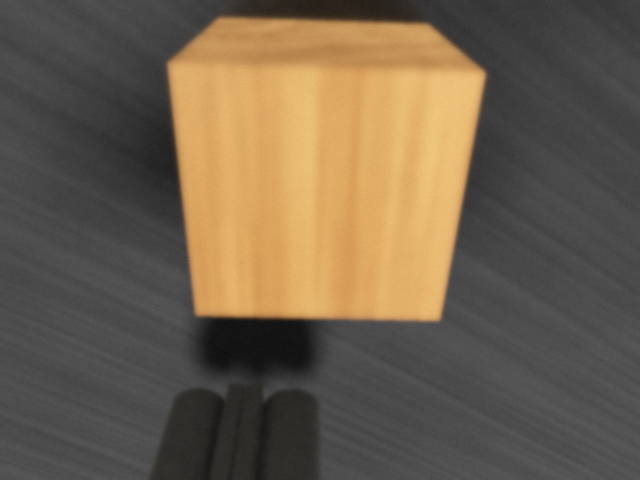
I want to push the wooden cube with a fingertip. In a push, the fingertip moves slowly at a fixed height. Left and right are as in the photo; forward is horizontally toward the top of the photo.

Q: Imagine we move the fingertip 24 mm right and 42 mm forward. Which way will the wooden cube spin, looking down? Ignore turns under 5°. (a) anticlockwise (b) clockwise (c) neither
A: a
